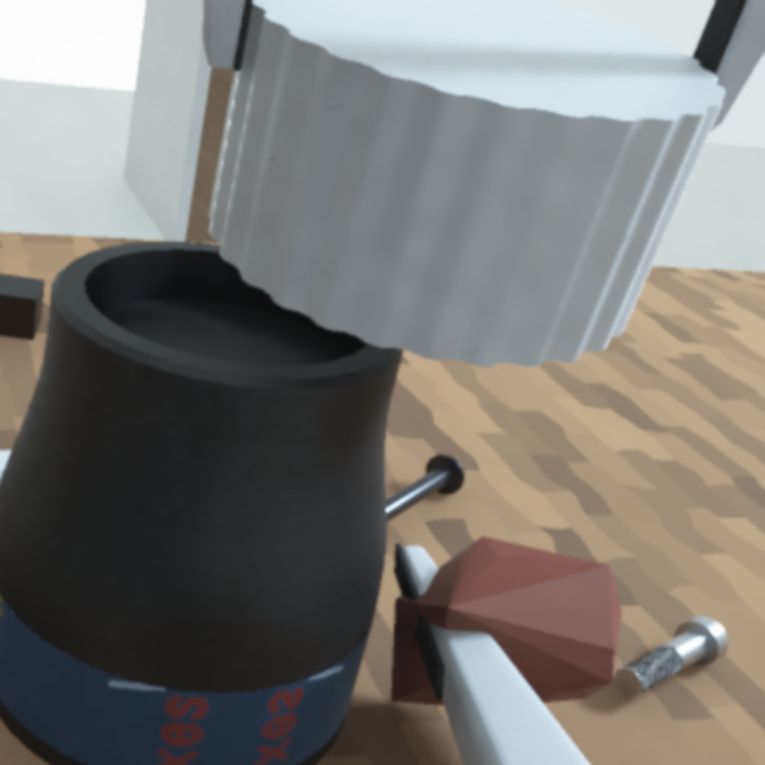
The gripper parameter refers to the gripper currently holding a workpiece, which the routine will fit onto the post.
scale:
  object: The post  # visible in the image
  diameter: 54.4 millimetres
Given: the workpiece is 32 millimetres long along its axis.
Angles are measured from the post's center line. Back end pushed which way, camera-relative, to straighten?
Away from the camera.
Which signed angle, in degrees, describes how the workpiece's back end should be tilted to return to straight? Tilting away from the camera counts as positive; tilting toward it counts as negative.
+6°
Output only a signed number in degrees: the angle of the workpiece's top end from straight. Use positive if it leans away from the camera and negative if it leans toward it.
-6
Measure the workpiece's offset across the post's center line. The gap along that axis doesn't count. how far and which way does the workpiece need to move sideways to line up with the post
25.3 mm left
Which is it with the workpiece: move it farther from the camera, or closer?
Move it farther from the camera, 1.1 mm.
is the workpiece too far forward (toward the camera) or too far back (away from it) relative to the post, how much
too far forward, 1.1 mm
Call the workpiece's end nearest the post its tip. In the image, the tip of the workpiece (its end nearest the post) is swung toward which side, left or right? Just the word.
left
